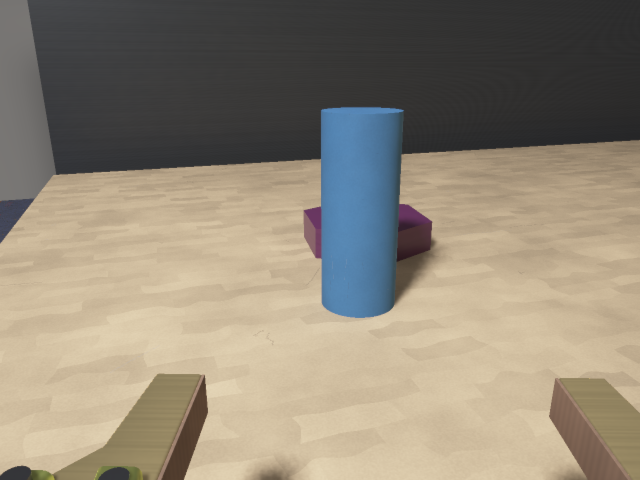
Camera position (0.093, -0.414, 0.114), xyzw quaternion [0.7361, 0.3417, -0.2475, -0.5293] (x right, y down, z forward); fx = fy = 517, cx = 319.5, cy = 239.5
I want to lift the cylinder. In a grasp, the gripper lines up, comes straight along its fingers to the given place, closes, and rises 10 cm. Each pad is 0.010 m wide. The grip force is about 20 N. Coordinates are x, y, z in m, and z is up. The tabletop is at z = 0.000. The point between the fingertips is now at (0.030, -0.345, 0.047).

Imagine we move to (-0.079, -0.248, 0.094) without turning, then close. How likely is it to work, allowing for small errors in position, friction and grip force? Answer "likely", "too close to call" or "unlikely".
likely

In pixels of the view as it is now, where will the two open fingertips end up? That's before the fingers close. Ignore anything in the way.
(275, 112) and (437, 112)

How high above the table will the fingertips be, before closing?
0.094 m

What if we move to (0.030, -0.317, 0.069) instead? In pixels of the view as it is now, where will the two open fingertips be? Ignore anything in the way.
(307, 267) and (624, 269)
